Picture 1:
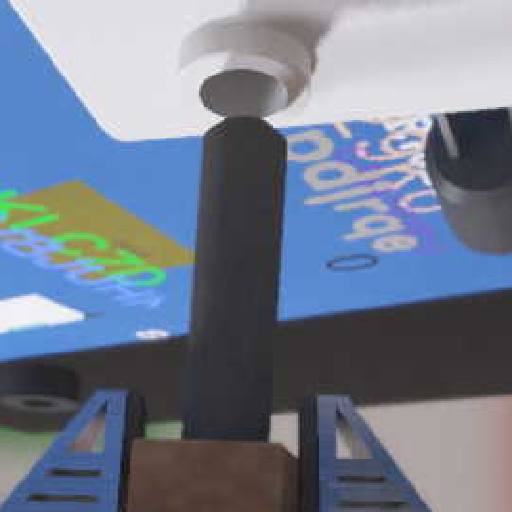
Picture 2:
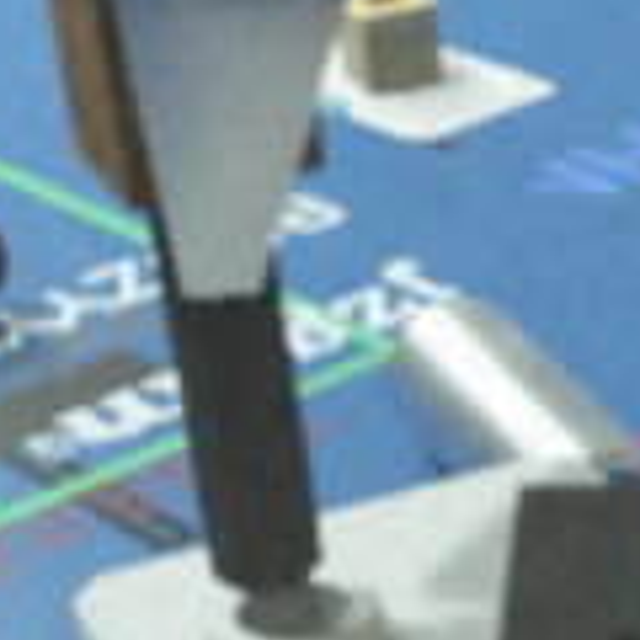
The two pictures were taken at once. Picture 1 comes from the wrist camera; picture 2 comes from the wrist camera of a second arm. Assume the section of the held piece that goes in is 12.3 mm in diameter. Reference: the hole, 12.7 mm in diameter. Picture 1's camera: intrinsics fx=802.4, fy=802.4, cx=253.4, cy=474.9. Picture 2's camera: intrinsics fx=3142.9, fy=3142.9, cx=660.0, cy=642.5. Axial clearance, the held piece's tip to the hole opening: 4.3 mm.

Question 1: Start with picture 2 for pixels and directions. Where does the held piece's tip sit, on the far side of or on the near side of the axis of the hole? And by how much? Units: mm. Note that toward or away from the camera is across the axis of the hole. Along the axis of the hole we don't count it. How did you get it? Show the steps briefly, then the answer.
Picture 2: tip at (270,579), hole at (291,608)
Picture 1: tip at (245,130), hole at (243,95)
Let g be the gap along the axis, d the offset away from picture 2's camera, and s the offset to the right in picture 2
s ≈ -1.7 mm
In picture 2 it looks 3.4 mm out along the axis: 0.87 g + 0.49 d = 3.4
In picture 1 it looks 0.5 mm across the axis (right is positive): -1.0 d + 0.02 s = 0.5
Solving: g = 4.2 mm, d = -0.5 mm
=> 0.5 mm to the near side

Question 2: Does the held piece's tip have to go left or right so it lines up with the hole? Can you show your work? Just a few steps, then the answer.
Tip at (270,579), hole at (291,608)
Gap along the axis ≈ 4.3 mm
Pushed straight in, it lands at (275,613)
Its miss has a component of 16.1 px left
Scale that way ≈ 9.4 px/mm
Offset = 16.1 / 9.4 = 1.7 mm
=> Right

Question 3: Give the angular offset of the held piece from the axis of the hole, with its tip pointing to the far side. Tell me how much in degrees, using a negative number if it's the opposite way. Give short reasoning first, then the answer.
If it were straight, the held piece would be seen about 61° from end-on
It's seen about 64° from end-on
Its rear end leans 64 - 61 = 3° to the far side, so its tip points to the near side
=> -3
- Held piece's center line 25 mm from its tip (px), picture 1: (234,299)
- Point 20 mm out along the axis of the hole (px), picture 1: (240,230)
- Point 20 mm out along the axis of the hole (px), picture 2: (265,443)
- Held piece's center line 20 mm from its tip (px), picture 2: (241,408)
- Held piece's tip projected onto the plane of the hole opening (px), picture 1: (246,102)

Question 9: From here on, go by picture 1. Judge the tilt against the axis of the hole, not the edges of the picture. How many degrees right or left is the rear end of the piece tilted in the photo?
2° left.

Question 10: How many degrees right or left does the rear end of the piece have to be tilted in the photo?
2° right.
